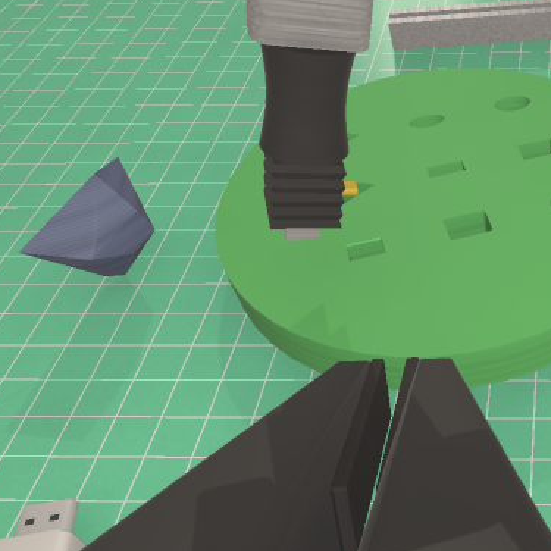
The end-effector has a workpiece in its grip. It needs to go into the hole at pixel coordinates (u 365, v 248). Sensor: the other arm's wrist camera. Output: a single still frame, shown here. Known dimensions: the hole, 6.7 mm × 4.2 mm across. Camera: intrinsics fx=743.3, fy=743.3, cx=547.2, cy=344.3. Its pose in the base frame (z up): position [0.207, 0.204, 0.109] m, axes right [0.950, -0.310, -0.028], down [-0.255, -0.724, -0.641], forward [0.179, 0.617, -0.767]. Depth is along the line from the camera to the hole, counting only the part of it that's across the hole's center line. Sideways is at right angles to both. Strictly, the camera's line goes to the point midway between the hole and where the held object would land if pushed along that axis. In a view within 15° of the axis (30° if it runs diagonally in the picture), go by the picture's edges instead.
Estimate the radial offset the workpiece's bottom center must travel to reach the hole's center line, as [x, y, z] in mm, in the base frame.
[10.4, 0.1, 0.0]
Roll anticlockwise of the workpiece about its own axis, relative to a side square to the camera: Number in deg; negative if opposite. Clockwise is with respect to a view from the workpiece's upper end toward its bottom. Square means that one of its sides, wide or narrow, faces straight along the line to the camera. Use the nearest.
9
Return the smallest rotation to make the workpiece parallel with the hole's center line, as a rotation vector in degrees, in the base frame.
[-1, -17, 0]
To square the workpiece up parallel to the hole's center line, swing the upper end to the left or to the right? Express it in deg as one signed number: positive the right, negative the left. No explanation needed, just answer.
-17
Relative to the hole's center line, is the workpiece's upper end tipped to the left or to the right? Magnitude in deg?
Right, 17°
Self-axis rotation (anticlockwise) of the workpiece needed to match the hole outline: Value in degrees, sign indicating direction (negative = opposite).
-1
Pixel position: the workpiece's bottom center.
(301, 234)
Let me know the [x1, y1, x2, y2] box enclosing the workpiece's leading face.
[283, 227, 319, 240]
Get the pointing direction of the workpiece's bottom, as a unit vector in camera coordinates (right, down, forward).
[-0.26, 0.68, 0.69]
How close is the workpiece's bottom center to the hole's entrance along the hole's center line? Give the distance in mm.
7.1 mm
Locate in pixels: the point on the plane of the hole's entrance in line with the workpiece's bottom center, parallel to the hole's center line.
(311, 261)
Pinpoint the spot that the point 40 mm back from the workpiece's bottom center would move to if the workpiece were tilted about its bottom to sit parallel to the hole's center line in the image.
(224, 26)
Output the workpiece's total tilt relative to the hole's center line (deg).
17°
